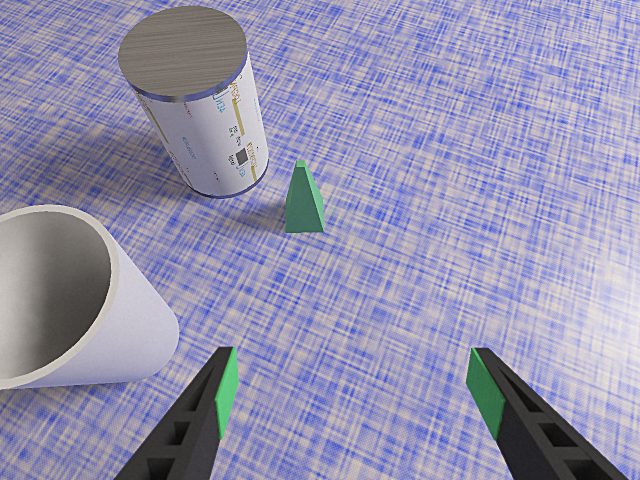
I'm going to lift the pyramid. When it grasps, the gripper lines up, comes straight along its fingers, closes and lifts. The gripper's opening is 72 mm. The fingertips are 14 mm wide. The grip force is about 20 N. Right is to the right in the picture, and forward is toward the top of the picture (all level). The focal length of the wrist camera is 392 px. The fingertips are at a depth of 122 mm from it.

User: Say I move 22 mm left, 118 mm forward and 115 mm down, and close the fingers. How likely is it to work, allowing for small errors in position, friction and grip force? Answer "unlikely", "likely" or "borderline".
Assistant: borderline

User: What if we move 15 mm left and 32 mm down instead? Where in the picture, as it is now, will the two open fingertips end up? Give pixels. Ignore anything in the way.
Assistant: [213, 374] and [400, 375]

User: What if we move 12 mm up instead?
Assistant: [229, 359] and [481, 360]
